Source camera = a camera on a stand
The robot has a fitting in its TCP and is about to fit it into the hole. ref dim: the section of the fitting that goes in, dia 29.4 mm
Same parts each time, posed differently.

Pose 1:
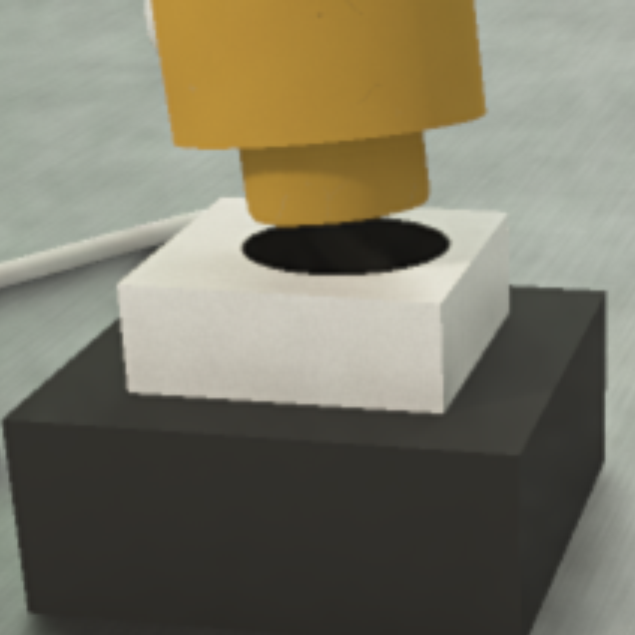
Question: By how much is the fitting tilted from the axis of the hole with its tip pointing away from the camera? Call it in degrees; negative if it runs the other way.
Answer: -8
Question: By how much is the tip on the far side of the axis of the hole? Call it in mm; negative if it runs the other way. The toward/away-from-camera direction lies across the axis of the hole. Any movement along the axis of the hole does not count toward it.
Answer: -6.2
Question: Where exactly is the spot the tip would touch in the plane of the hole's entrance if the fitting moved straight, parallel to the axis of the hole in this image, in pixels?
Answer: (343, 255)

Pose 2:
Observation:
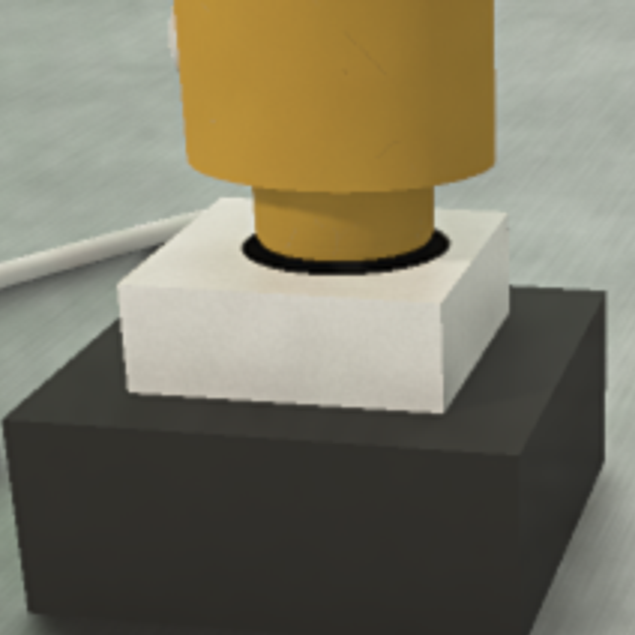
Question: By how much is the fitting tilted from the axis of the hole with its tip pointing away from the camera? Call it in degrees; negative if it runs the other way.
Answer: 0
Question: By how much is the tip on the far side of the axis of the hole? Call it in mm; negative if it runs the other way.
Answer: 0.0
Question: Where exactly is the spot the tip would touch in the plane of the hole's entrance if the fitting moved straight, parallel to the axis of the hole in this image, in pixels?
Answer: (346, 244)

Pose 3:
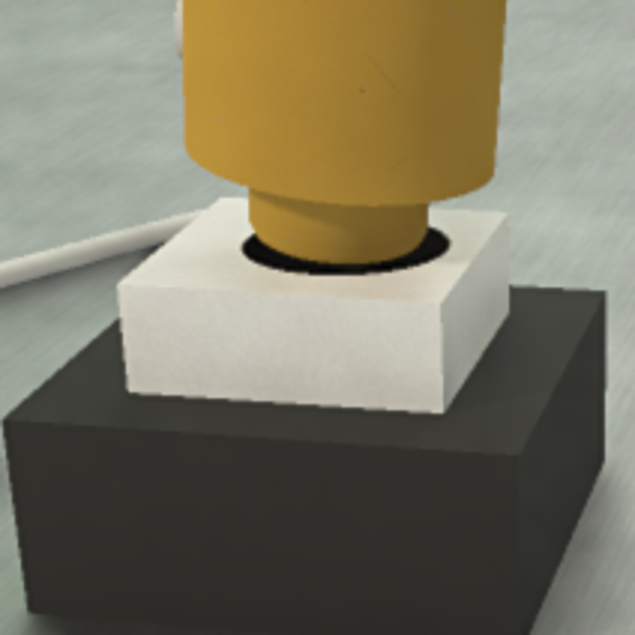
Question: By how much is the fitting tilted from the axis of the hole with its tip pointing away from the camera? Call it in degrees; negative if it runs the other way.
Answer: +7
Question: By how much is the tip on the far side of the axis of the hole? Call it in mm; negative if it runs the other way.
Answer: +1.8
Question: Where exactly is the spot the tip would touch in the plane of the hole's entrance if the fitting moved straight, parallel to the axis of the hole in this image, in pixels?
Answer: (339, 241)

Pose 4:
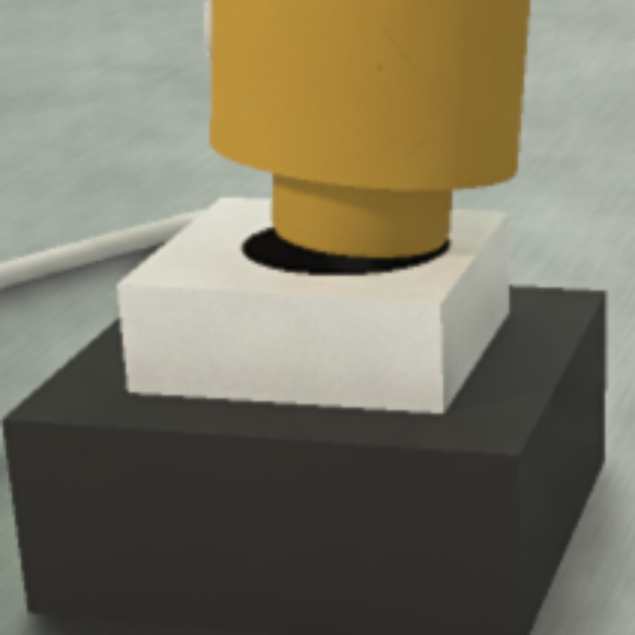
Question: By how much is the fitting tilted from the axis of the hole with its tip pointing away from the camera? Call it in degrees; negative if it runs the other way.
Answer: -1
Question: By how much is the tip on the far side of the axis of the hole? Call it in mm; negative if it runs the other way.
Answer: +1.6
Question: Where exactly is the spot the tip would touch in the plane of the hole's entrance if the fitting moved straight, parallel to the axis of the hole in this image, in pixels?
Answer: (361, 241)

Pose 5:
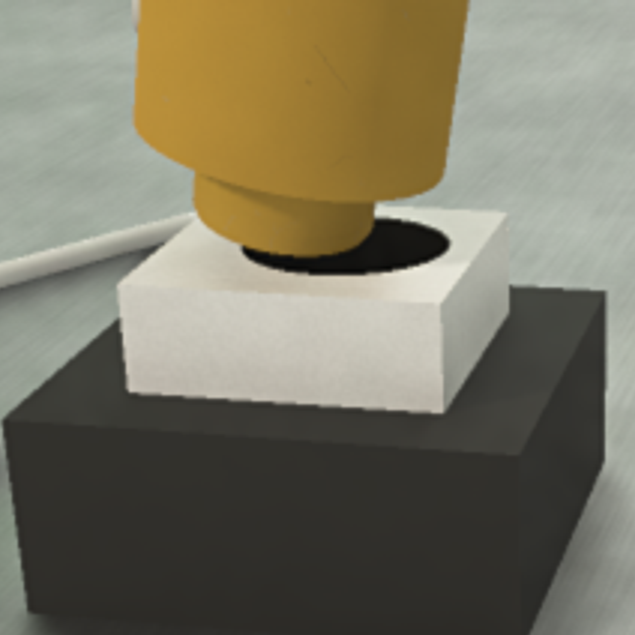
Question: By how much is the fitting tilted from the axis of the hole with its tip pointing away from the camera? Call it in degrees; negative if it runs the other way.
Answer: +8
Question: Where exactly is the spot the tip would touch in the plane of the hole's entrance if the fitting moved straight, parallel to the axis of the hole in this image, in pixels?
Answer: (284, 245)

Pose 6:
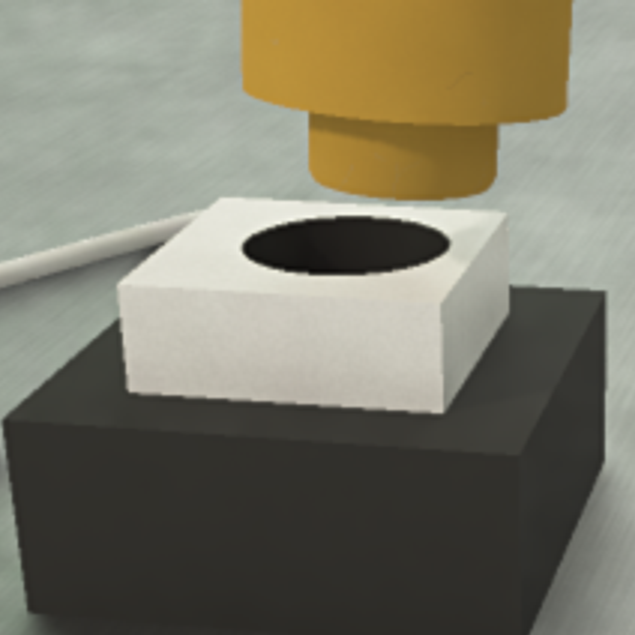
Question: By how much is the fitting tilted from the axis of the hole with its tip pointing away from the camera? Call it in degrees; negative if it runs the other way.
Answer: -2
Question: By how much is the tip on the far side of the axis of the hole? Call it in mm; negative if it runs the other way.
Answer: -13.8
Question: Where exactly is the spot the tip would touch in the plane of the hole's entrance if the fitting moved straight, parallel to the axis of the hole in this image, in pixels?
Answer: (405, 268)

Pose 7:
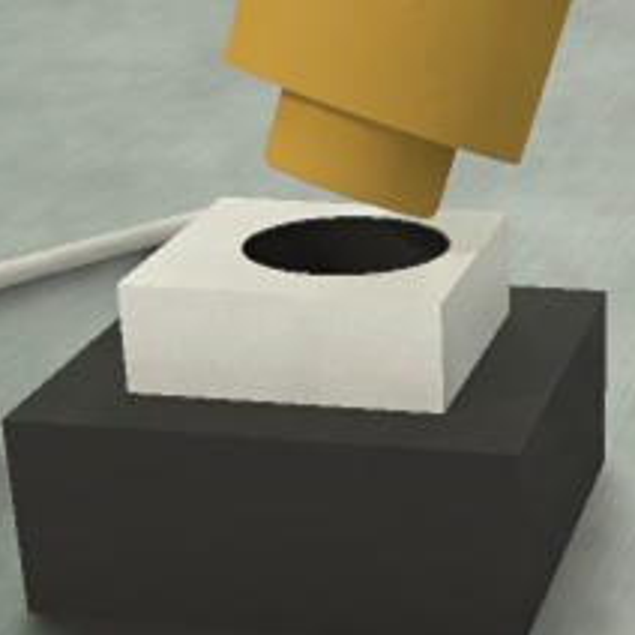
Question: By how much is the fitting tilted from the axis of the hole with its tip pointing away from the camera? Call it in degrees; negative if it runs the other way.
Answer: -10
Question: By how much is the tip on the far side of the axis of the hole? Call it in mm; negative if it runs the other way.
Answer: -1.2
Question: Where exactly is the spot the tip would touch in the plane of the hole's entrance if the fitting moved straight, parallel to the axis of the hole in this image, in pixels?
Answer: (351, 246)

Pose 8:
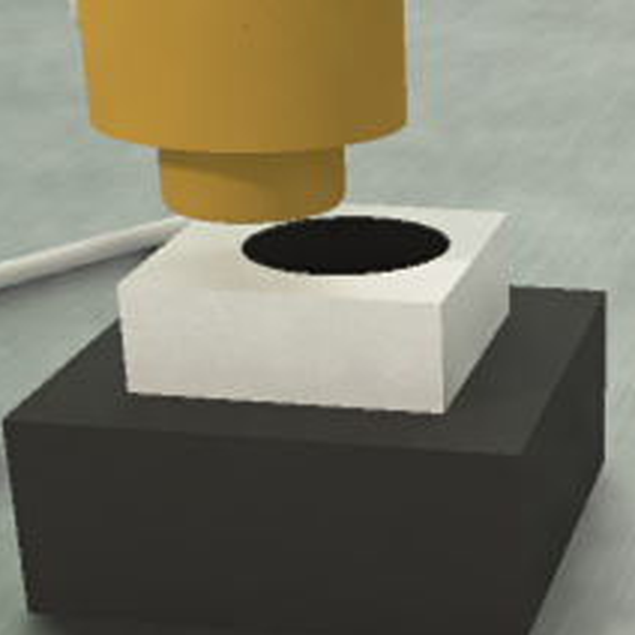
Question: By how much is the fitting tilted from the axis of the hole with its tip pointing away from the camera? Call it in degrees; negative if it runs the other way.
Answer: 0
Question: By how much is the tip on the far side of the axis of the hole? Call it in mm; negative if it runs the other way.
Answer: -4.2
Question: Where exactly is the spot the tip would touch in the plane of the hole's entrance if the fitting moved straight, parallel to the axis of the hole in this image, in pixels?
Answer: (258, 255)
